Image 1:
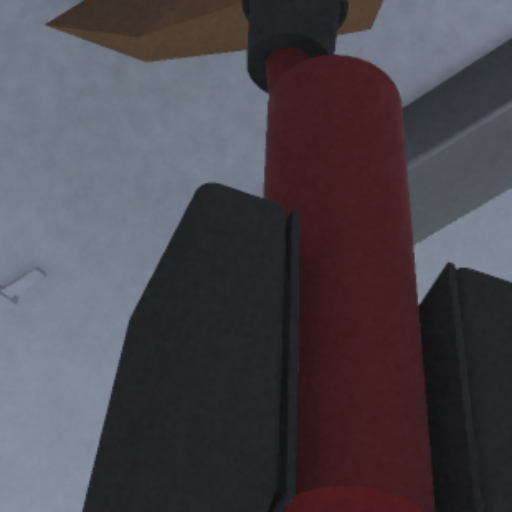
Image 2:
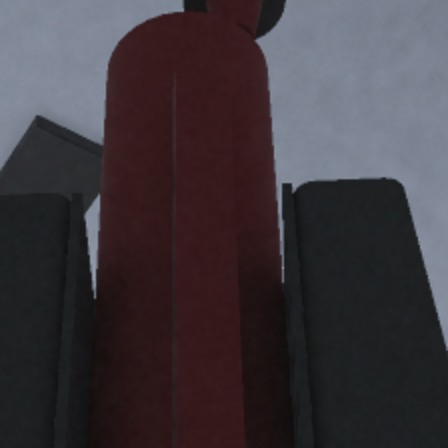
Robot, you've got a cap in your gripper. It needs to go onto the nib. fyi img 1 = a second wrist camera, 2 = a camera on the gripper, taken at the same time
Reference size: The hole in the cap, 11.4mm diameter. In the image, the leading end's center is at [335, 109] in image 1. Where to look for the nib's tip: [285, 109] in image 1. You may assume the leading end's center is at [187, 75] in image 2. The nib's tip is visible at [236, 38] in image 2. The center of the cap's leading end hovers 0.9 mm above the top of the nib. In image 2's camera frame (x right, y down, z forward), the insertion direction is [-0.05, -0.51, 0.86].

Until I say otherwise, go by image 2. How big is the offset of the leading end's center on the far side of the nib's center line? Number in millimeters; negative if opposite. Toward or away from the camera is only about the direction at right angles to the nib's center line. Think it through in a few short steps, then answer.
Image 2: leading end at [187, 75], nib at [236, 38]
Image 1: leading end at [335, 109], nib at [285, 109]
Let g be the gap along the axis, d the offset away from image 2's camera, and s the offset to the right in image 2
s ≈ -4.5 mm
In image 2 it looks 3.1 mm out along the axis: 0.5 g + 0.87 d + 0.02 s = 3.1
In image 1 it looks -0.5 mm out along the axis: 0.66 g - 0.7 d - 0.26 s = -0.5
Solving: g = 0.8 mm, d = 3.2 mm
=> +3.2
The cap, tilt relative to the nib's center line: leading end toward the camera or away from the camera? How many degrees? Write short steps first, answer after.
Leading end at [187, 75]
30 mm back along its center line: [190, 306]
If it were straight, that would be at [187, 276]
The difference has a component of 31.7 px away from the camera
At about 10.22 px/mm, that's 31.7 / 10.22 = 3.1 mm
Its back end leans asin(3.1 / 30) = 6° that way, so its leading end points toward the camera
=> toward, 6 degrees
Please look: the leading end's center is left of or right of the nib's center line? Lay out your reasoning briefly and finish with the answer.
Leading end at [187, 75], nib at [236, 38]
Gap along the axis ≈ 0.9 mm
Pushed straight on, it lands at [187, 70]
Its miss has a component of 49.1 px left
Scale that way ≈ 10.92 px/mm
Offset = 49.1 / 10.92 = 4.5 mm
=> left
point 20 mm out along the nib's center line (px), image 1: [274, 241]
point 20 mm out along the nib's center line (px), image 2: [242, 160]
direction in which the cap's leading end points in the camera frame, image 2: [-0.06, -0.60, 0.80]
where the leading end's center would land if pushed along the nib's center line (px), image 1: [335, 103]
